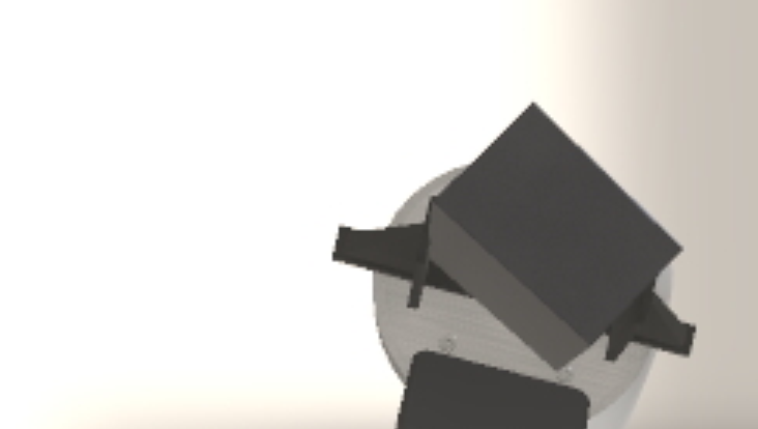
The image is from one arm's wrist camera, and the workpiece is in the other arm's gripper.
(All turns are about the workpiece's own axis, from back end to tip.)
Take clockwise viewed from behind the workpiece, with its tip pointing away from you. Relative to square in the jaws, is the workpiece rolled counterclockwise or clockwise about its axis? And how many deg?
29° counterclockwise

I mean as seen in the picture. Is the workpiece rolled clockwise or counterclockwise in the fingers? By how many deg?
29° clockwise
